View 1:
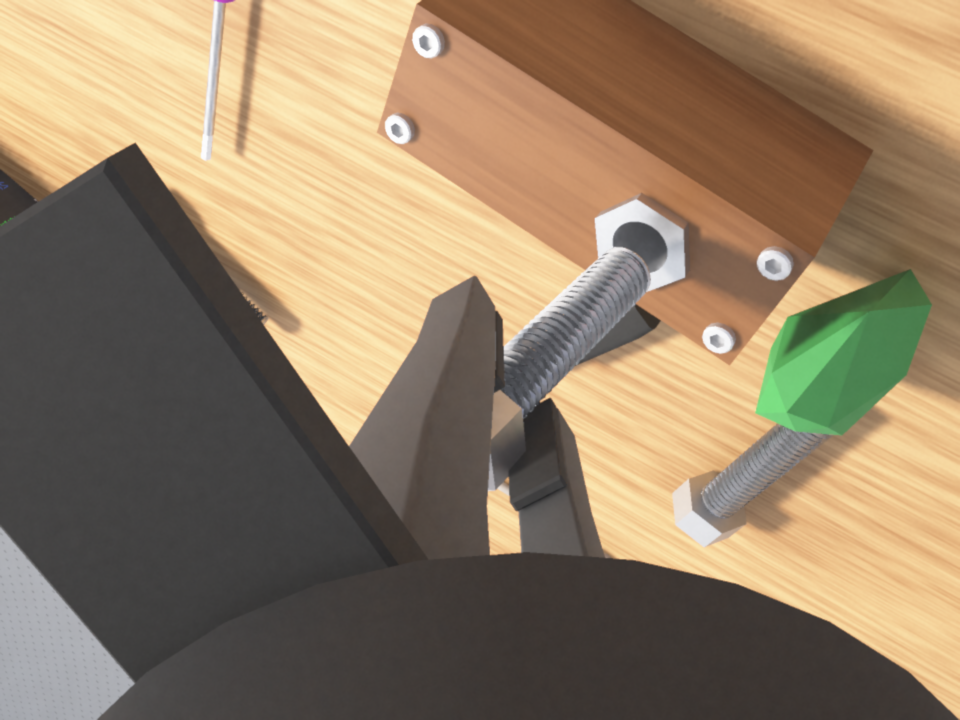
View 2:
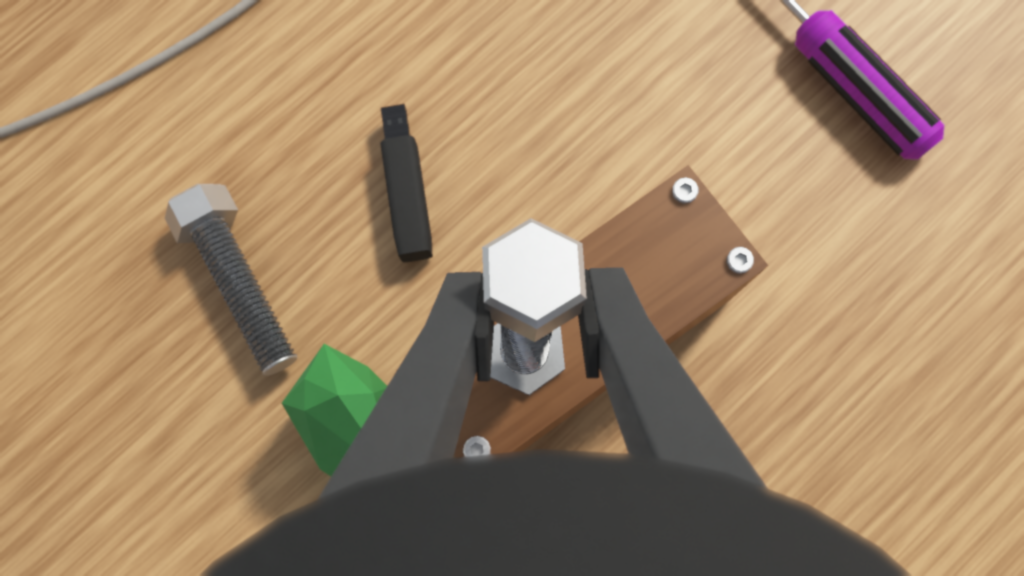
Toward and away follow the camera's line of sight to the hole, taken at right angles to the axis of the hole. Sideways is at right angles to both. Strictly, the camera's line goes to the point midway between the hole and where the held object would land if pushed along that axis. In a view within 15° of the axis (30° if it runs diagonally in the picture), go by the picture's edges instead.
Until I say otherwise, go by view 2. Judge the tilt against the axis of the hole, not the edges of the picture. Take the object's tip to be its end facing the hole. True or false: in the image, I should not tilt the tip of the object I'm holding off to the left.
True
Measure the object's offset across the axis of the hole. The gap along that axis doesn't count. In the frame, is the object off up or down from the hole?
down
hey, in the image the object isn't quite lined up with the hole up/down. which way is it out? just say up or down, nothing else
down
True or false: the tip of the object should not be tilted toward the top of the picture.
False
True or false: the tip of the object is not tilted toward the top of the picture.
True
